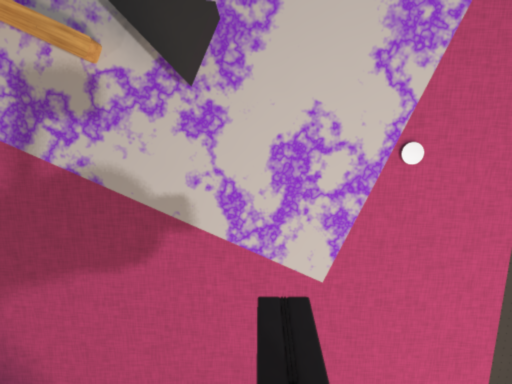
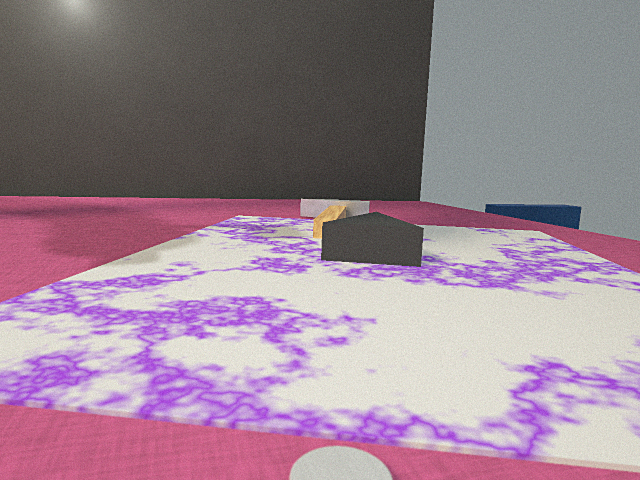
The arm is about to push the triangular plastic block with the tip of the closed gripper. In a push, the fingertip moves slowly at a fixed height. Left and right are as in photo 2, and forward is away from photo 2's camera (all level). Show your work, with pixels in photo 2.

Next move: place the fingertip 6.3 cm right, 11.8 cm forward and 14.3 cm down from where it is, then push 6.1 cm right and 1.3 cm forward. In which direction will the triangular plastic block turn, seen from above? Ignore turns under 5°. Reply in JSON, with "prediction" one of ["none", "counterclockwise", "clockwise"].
Center of mass: (372, 237)
Path: (268, 244) to (356, 244)
The line of the push goes through the center of mass.
The fingertip meets that side 40° from head-on, so it slides along it, and the force ends up right of the center of mass.
That turns it counterclockwise.
Answer: {"prediction": "counterclockwise"}
